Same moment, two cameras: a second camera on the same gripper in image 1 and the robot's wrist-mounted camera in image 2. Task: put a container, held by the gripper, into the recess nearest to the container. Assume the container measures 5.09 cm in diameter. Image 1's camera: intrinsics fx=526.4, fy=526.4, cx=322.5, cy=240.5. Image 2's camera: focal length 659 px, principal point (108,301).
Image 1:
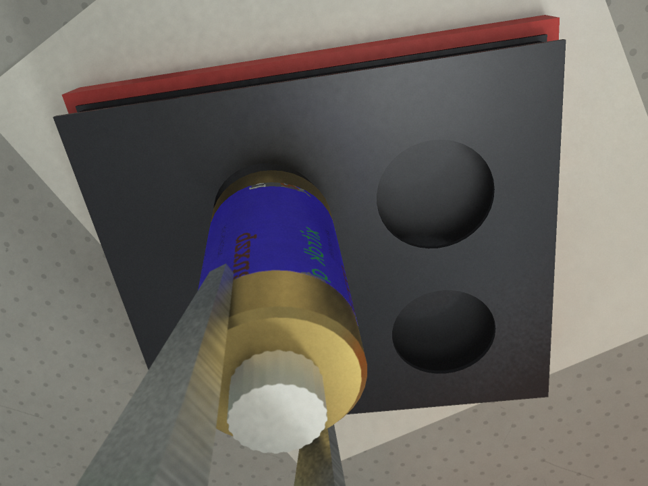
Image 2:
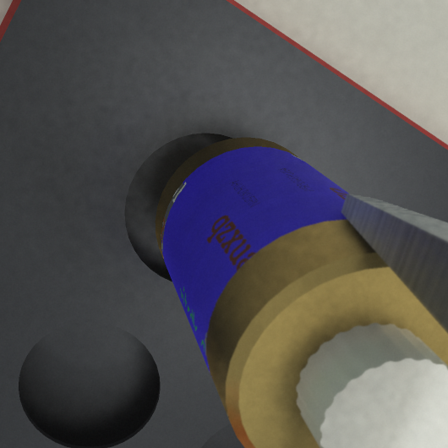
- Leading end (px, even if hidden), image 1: (272,224)
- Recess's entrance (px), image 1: (269,217)
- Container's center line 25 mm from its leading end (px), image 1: (273,254)
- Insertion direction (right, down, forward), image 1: [0.04, -0.45, 0.89]
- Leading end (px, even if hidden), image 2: (235,218)
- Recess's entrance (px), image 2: (201,212)
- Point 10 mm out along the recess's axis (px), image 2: (206,218)
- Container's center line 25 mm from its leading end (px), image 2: (258,247)
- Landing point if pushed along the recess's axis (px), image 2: (222,205)
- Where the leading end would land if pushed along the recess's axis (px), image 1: (277,205)
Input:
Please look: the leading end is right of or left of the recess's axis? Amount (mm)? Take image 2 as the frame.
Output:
7 mm right
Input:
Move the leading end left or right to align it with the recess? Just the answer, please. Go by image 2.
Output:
Left
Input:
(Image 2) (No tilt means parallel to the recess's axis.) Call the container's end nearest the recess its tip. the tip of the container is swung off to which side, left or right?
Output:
left
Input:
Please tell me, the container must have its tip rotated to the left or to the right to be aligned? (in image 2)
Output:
To the right.
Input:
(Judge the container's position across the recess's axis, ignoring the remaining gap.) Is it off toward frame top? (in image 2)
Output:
Yes
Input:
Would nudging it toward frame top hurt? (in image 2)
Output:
Yes
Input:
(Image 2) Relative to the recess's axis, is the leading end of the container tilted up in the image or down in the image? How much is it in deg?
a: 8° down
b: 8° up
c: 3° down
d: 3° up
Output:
b
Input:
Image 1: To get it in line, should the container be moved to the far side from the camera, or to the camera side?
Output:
To the far side from the camera, 7 mm.
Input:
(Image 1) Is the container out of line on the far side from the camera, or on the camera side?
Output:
On the camera side, 7 mm.
